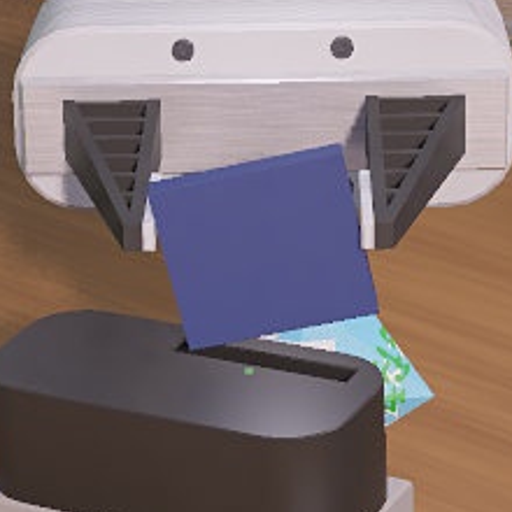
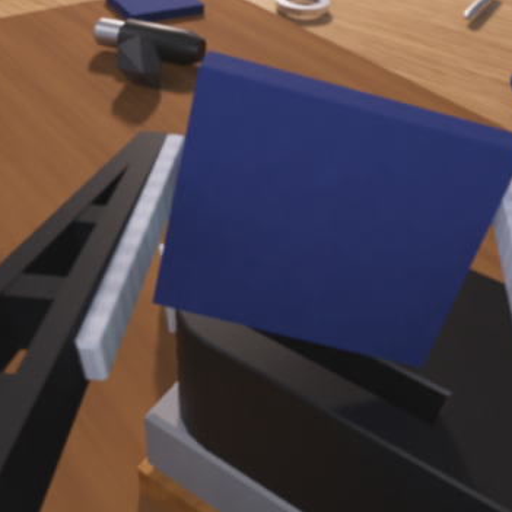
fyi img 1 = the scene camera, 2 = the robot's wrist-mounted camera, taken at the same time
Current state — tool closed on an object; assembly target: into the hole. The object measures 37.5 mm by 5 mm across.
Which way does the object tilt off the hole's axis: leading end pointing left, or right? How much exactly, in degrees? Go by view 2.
10 degrees left

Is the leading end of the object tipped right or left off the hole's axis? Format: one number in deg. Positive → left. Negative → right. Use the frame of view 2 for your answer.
10

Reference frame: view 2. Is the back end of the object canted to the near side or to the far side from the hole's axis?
far side

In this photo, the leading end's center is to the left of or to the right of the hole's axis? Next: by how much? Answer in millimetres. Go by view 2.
4.3 mm left

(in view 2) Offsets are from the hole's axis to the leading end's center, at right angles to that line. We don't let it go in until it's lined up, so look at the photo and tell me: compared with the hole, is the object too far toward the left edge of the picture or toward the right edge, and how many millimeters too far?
Toward the left edge, 4.3 mm

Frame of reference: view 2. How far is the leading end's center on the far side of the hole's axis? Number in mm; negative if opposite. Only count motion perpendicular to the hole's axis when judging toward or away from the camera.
-2.1

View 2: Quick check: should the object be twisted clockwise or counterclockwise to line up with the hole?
clockwise

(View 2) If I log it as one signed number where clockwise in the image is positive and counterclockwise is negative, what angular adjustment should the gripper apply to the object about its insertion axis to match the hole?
26°

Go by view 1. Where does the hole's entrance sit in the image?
(263, 359)

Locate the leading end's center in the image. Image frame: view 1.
(284, 326)

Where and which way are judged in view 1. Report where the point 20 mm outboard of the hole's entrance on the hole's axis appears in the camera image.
(257, 266)

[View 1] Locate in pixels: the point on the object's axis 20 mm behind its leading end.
(261, 237)

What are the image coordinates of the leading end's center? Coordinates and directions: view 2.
(290, 324)

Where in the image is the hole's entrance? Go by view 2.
(318, 344)

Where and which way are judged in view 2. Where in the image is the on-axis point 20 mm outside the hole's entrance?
(332, 239)

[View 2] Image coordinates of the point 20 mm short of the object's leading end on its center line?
(329, 208)

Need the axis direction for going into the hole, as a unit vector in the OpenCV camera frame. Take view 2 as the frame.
[-0.09, 0.86, 0.51]

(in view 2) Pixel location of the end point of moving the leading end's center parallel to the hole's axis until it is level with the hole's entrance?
(287, 353)

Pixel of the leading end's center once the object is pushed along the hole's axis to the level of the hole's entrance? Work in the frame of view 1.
(285, 353)
